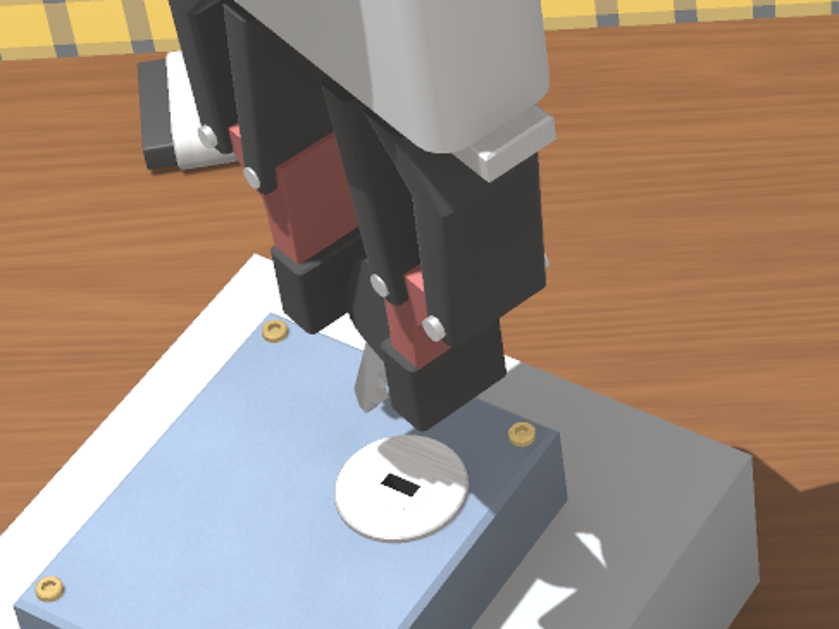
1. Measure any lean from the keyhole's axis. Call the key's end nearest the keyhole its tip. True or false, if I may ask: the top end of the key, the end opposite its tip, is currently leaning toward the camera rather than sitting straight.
True

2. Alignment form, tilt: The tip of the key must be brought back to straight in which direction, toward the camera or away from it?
The tip must be brought back 11° toward the camera.

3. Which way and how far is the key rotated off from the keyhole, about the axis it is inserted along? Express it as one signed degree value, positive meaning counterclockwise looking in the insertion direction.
-18°

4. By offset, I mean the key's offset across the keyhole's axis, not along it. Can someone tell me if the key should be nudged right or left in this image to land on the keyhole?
It should be nudged right.

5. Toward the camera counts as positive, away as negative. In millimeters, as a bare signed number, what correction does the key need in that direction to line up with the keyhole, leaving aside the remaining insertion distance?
3.6

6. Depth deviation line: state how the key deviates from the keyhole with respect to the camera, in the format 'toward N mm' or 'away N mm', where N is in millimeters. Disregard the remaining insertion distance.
away 3.6 mm

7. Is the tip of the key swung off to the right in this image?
No.

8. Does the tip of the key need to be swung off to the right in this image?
Yes.
